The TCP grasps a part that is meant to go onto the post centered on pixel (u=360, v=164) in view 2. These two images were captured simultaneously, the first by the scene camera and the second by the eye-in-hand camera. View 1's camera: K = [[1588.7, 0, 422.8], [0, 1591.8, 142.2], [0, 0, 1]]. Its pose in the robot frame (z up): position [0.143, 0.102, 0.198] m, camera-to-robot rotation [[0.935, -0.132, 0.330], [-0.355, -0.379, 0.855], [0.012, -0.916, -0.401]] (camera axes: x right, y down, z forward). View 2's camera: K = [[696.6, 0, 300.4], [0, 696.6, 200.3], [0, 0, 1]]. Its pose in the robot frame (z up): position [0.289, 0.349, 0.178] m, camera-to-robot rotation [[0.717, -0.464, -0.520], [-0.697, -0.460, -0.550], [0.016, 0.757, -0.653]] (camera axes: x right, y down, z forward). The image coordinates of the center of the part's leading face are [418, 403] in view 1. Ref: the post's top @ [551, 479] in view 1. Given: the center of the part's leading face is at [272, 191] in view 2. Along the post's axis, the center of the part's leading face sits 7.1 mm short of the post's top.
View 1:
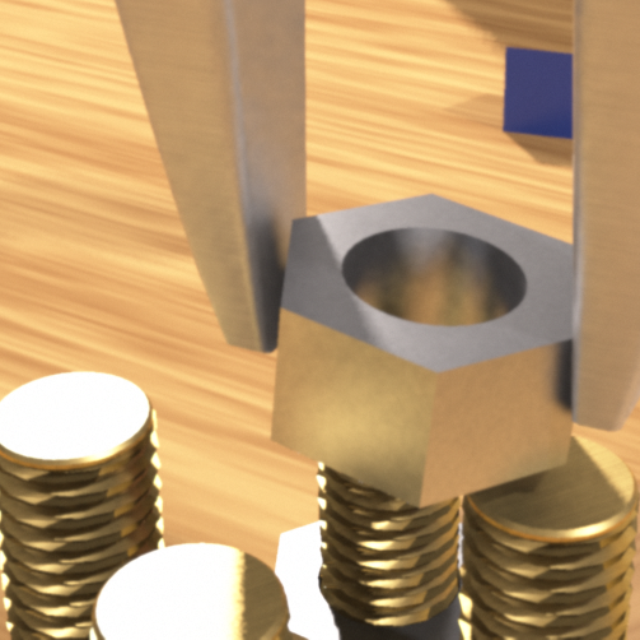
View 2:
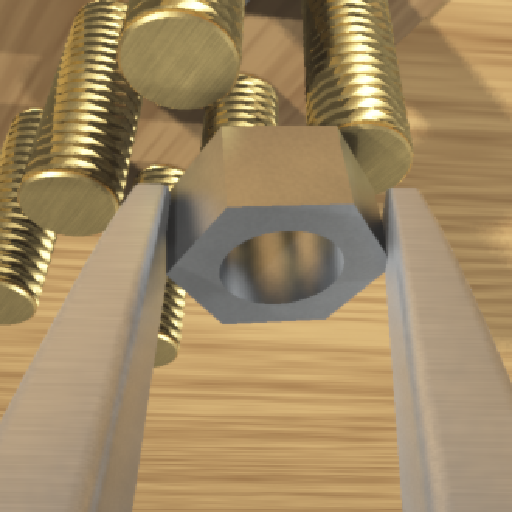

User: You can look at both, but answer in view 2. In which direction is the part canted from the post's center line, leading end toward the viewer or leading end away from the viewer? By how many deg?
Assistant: 1 deg toward
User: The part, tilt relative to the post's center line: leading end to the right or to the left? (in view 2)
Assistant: left
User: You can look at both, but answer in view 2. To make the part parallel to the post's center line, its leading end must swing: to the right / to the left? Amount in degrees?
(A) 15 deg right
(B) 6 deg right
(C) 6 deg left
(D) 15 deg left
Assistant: B
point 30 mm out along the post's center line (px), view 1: [562, 280]
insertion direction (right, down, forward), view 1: [-0.01, 0.92, 0.40]
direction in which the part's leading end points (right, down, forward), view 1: [-0.11, 0.89, 0.44]
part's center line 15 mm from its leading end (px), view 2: [279, 247]
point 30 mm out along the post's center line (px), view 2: [371, 278]
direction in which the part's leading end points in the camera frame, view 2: [-0.12, -0.76, 0.64]
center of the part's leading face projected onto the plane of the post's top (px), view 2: [272, 167]
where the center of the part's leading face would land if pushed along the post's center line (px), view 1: [417, 446]
